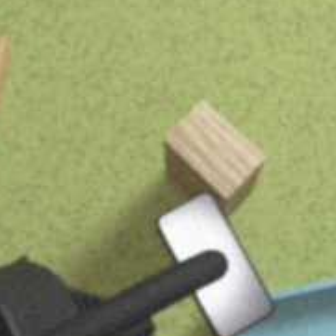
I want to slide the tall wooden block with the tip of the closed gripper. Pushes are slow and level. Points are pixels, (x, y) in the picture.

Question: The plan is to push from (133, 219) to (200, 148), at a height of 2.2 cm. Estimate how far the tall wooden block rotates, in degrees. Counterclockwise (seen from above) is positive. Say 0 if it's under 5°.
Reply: -47
